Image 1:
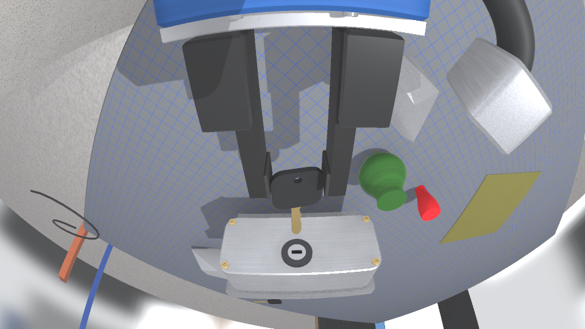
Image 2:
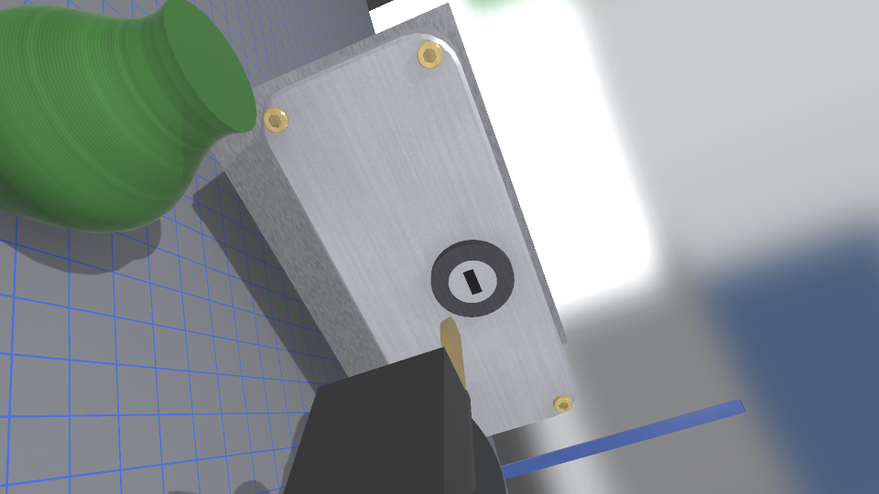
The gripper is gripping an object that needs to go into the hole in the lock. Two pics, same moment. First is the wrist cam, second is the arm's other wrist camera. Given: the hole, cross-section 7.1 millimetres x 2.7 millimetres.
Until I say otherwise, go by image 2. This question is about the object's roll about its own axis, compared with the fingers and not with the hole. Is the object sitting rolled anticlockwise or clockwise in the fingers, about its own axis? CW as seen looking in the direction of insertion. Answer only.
Anticlockwise

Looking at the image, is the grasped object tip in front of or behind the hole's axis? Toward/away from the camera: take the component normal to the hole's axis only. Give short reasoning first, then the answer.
Image 2: tip at (449, 321), hole at (472, 282)
Image 1: tip at (296, 232), hole at (296, 251)
Let g be the gap along the axis, d the offset away from image 2's camera, and s the offset to the right in image 2
s ≈ -6.3 mm
In image 2 it looks 8.2 mm out along the axis: 0.49 g + 0.87 d + 0.04 s = 8.2
In image 1 it looks 0.3 mm across the axis (right is positive): -0.95 d - 0.3 s = 0.3
Solving: g = 14.3 mm, d = 1.7 mm
Final answer: Behind

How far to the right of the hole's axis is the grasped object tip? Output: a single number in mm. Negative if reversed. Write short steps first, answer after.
Tip at (449, 321), hole at (472, 282)
Gap along the axis ≈ 14.3 mm
Pushed straight in, it lands at (448, 289)
Its miss has a component of 24.8 px to the left
Scale that way ≈ 3.95 px/mm
Offset = 24.8 / 3.95 = 6.3 mm
Final answer: -6.3

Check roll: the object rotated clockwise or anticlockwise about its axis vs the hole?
Anticlockwise

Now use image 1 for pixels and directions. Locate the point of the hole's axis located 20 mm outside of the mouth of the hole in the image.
(296, 236)

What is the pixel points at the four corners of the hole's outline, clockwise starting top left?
(291, 250), (302, 250), (302, 253), (291, 253)

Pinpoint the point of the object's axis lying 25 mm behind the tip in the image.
(296, 209)

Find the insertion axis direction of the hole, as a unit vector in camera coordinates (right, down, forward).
[0.02, 0.75, 0.67]

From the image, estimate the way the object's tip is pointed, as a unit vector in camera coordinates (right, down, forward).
[0.00, 0.73, 0.69]

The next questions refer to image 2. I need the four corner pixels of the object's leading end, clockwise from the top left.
(443, 320), (450, 316), (455, 321), (447, 325)

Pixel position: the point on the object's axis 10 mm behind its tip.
(451, 346)

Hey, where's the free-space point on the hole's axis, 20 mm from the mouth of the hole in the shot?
(477, 327)

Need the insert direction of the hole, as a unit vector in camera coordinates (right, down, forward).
[-0.01, -0.43, 0.90]

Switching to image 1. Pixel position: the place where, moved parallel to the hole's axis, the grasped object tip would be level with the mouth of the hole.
(297, 243)

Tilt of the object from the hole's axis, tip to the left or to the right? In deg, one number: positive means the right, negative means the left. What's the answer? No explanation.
-1

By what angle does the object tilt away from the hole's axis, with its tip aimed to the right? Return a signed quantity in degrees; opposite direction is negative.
-1
